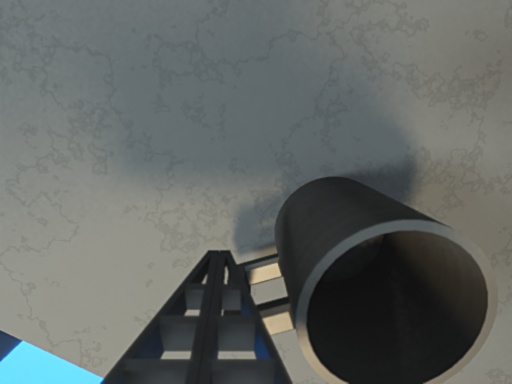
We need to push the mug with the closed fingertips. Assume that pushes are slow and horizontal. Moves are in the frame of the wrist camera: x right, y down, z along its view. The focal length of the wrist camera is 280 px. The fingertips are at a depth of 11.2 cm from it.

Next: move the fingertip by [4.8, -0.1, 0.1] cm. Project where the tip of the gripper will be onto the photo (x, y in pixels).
[338, 250]

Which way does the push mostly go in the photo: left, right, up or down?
right

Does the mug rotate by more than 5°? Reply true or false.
true

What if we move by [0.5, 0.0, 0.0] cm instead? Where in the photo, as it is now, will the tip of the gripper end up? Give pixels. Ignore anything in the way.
[232, 254]

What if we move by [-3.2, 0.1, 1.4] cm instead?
[151, 249]
